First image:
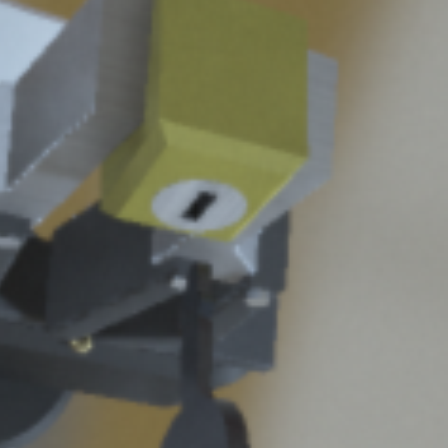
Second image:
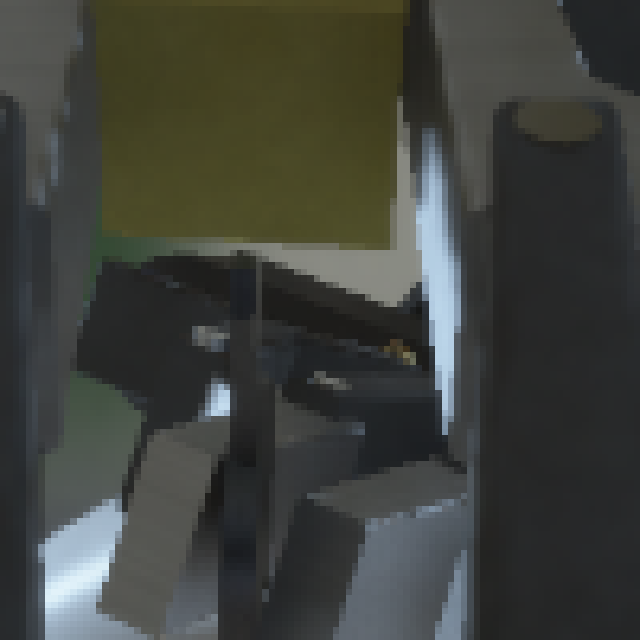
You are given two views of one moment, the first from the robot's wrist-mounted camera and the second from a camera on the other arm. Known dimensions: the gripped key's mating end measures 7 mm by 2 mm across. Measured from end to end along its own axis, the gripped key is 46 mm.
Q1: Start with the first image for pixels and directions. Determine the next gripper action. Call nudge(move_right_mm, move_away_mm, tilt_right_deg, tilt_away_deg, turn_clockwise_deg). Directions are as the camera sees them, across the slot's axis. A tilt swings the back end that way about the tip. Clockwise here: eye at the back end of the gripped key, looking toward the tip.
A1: nudge(-0.1, 0.0, 0, 0, 0)

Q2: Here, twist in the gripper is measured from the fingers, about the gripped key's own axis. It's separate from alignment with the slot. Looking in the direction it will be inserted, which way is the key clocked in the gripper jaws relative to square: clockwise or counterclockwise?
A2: Clockwise
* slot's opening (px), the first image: (199, 206)
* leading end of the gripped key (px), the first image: (199, 265)
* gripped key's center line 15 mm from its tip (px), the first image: (197, 369)
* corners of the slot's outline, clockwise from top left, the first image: (201, 190), (219, 194), (196, 221), (178, 217)
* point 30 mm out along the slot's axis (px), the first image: (196, 414)
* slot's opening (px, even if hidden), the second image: (246, 176)
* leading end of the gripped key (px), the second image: (245, 260)
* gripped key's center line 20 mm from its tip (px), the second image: (247, 431)
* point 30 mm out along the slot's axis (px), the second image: (248, 440)
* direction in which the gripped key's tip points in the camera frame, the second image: [-0.02, -0.82, -0.57]
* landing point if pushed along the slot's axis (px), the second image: (244, 176)
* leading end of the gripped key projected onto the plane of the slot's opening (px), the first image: (200, 206)
